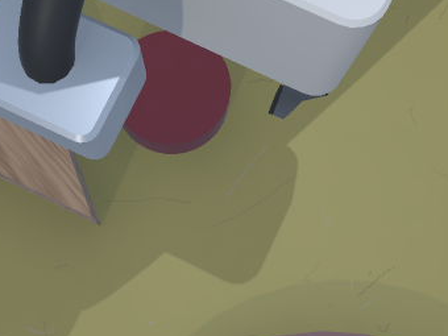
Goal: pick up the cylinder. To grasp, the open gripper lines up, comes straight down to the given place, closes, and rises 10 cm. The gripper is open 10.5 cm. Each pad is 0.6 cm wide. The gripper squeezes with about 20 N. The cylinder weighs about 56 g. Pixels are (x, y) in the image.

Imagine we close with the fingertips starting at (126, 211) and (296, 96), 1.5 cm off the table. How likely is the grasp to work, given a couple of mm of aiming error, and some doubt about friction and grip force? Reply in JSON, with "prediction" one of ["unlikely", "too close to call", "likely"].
{"prediction": "unlikely"}
